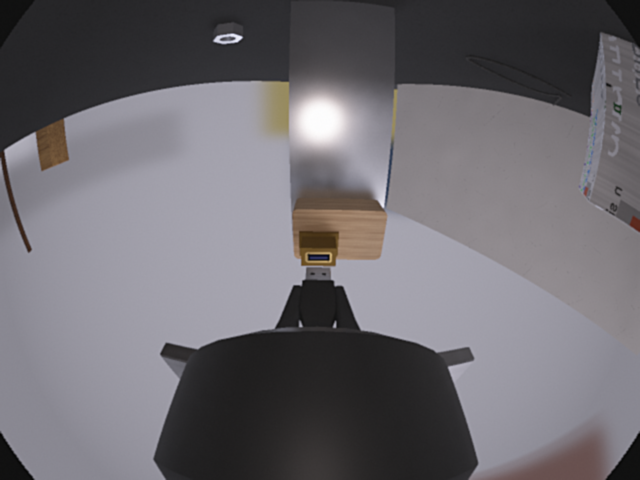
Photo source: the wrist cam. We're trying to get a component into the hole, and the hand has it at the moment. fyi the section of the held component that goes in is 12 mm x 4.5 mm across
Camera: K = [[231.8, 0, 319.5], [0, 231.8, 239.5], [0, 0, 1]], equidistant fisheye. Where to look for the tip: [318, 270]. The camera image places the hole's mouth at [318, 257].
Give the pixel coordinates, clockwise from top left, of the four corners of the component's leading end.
[306, 266], [330, 267], [330, 274], [306, 273]
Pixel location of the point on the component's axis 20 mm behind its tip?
[318, 298]
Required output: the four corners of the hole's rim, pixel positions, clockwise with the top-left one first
[307, 253], [330, 253], [329, 261], [307, 260]
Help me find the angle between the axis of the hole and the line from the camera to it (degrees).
33.8
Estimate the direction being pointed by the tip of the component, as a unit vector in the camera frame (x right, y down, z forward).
[0.00, -0.49, 0.87]
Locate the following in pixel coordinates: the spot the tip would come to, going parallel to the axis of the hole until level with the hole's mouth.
[318, 257]
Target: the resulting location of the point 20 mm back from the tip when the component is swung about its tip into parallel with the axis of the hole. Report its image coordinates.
[317, 298]
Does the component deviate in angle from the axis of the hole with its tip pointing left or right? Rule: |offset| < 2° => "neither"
neither
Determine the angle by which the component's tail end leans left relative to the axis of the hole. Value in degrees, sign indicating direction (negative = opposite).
-0.1
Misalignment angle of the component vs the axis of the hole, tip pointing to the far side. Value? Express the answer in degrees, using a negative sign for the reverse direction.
0.0
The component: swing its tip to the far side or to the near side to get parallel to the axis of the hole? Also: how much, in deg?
0.0°
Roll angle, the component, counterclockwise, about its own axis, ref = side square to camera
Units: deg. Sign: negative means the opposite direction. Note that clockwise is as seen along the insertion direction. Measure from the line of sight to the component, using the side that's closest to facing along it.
-0.1
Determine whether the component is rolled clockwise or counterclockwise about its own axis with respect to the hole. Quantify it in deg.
0.0°
